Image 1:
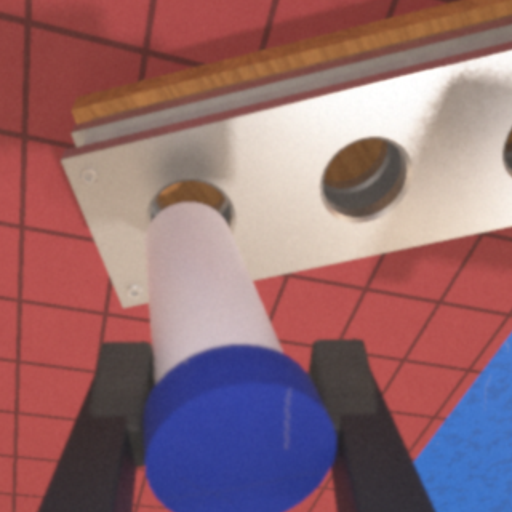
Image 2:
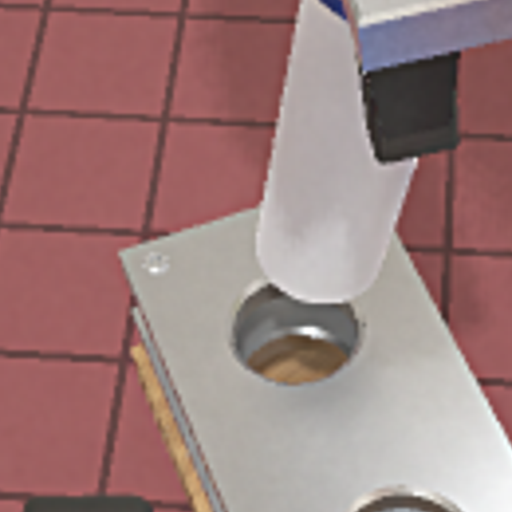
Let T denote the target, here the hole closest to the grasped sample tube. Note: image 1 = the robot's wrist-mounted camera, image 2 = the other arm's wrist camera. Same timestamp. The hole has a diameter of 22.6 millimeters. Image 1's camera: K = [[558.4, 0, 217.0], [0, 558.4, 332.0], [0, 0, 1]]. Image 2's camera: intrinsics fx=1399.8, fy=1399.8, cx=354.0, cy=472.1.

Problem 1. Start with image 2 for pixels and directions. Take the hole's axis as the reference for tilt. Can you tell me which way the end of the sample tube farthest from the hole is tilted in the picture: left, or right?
Right
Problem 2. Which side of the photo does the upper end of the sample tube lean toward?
The right.
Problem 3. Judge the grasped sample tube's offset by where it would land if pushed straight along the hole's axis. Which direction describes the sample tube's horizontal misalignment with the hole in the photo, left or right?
Right
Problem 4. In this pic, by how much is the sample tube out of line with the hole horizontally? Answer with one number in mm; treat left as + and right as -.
-4.4 mm
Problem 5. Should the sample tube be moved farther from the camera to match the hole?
No
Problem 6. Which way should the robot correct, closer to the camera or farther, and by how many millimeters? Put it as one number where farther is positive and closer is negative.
-1.6 mm
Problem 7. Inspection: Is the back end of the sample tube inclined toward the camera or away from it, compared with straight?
The back end is inclined 4° toward the camera.
